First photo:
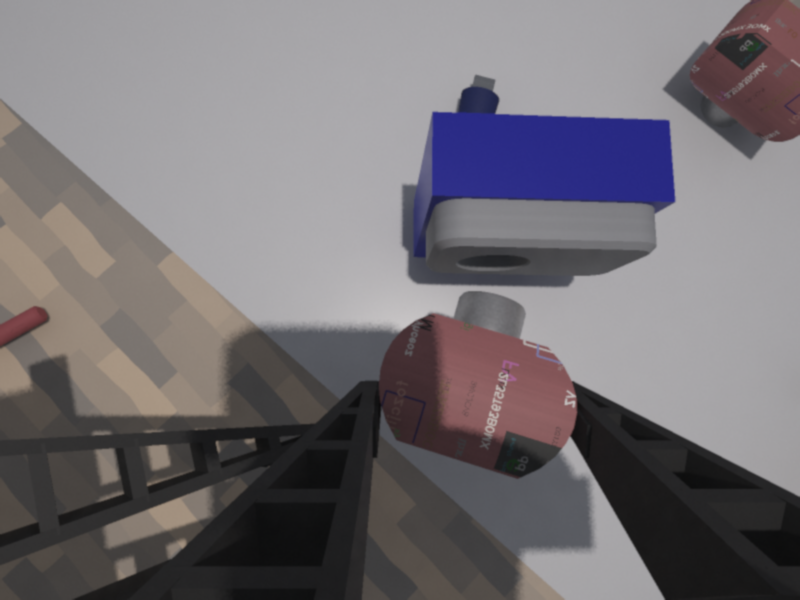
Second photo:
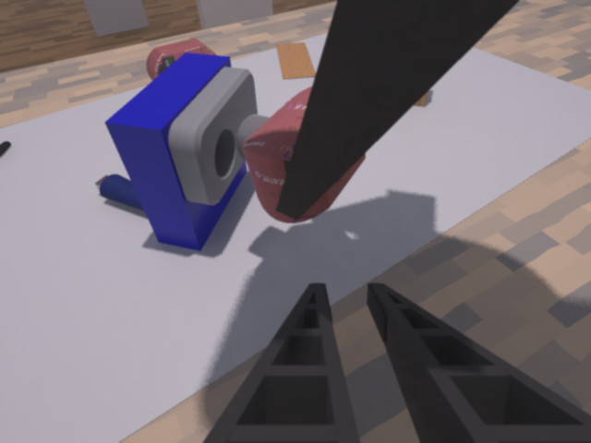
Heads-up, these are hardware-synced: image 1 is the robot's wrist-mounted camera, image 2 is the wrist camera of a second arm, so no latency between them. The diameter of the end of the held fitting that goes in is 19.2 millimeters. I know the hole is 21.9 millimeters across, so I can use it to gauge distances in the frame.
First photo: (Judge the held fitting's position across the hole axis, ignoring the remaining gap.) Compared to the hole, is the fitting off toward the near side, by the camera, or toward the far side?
Toward the near side, 13 mm.

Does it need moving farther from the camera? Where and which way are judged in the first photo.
Yes.

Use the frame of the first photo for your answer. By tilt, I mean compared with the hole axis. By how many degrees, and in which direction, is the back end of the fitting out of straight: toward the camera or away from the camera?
10°, toward the camera

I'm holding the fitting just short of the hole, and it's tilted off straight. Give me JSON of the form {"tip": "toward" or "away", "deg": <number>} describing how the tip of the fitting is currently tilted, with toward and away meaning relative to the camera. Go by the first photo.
{"tip": "away", "deg": 10}

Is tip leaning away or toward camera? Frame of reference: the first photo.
away

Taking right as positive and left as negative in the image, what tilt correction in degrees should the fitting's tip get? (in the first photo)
-15°
